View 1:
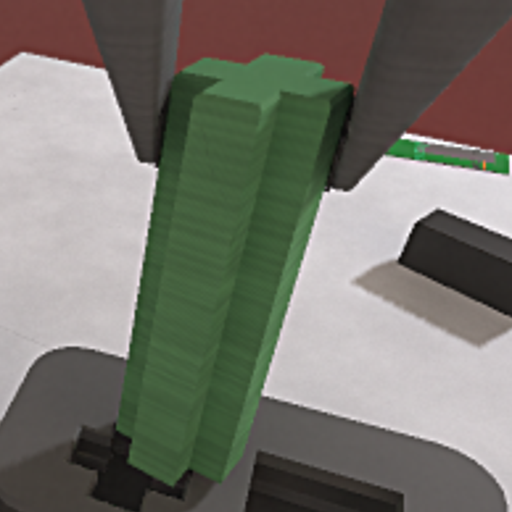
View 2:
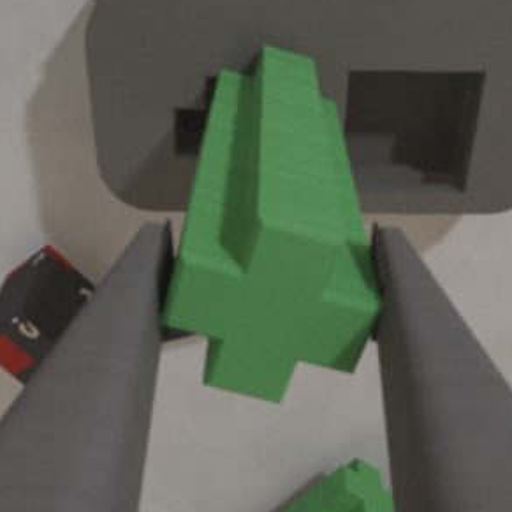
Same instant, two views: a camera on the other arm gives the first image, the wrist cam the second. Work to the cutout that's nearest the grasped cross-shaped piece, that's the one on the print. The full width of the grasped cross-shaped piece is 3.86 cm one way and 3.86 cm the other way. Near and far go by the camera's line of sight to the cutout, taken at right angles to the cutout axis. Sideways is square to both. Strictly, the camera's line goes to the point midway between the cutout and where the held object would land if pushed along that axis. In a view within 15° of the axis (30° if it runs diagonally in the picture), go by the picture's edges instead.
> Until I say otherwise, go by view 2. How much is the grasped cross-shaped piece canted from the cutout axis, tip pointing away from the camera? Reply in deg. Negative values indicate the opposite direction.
5
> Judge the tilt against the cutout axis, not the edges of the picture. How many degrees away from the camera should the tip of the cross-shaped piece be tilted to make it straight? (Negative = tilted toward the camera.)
-5°
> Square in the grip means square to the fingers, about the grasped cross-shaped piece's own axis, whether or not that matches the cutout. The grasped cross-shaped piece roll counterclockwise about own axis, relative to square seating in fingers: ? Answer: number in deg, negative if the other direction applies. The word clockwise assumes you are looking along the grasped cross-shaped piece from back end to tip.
-16
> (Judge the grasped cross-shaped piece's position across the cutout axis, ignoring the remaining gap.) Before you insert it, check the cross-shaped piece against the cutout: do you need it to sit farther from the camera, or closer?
Farther
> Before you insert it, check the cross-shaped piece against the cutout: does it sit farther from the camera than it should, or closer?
Closer
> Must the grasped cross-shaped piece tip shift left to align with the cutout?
Yes
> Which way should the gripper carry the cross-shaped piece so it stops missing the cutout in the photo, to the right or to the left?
It should carry it to the left.
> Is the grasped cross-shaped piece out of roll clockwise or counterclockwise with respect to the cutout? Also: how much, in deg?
Clockwise, 16°
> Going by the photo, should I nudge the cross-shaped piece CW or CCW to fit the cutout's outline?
Nudge it 16° CCW.
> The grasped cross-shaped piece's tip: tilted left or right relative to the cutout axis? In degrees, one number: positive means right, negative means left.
1
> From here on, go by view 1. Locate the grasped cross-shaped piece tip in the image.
(176, 445)
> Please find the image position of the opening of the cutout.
(129, 460)
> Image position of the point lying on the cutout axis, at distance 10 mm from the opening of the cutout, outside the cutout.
(132, 442)
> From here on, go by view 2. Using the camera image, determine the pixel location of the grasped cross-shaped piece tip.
(271, 107)
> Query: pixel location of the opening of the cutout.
(231, 133)
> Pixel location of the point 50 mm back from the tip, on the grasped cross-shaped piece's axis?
(270, 162)
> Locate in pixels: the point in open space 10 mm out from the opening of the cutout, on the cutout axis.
(230, 145)
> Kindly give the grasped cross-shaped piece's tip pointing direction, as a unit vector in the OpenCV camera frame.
[0.04, -0.47, 0.88]
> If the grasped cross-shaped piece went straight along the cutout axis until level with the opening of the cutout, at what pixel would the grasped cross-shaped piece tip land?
(270, 103)
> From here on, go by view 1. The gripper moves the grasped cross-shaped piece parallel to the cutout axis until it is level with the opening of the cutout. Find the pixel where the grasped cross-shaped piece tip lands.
(175, 450)
